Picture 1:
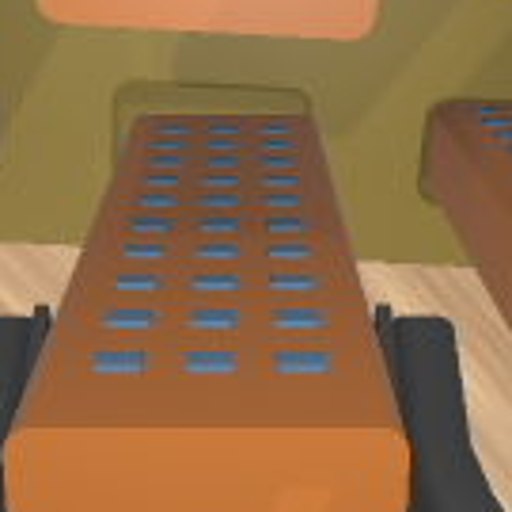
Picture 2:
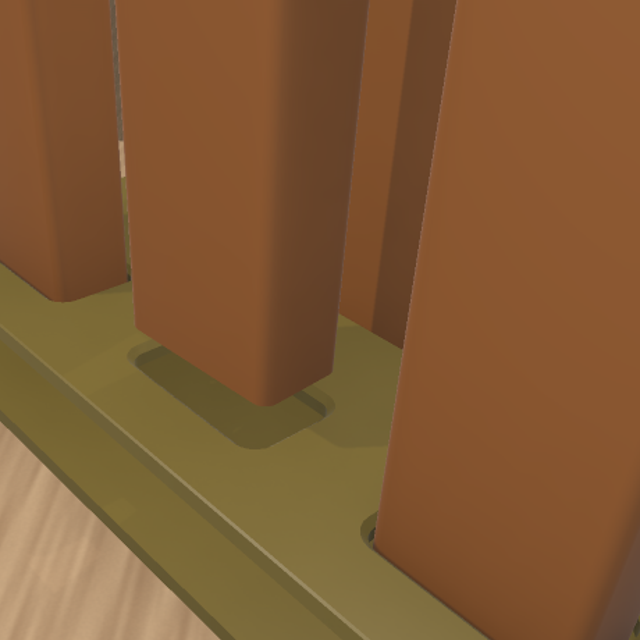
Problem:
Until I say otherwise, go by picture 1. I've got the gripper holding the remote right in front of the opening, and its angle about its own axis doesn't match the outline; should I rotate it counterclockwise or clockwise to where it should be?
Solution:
Rotate it 3° clockwise.

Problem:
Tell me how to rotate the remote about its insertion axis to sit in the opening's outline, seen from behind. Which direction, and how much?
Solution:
Clockwise, 3 degrees

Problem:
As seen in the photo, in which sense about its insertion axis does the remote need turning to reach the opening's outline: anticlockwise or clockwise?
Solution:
clockwise

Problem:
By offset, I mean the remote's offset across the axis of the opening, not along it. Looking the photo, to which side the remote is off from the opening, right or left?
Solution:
Right

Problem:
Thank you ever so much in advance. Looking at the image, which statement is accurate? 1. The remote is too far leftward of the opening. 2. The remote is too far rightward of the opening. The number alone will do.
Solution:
2

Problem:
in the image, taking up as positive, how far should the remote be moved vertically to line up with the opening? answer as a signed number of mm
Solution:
+2.0 mm

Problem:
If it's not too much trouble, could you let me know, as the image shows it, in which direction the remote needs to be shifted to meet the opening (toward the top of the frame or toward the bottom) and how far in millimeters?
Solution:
Toward the top of the frame, 2.0 mm
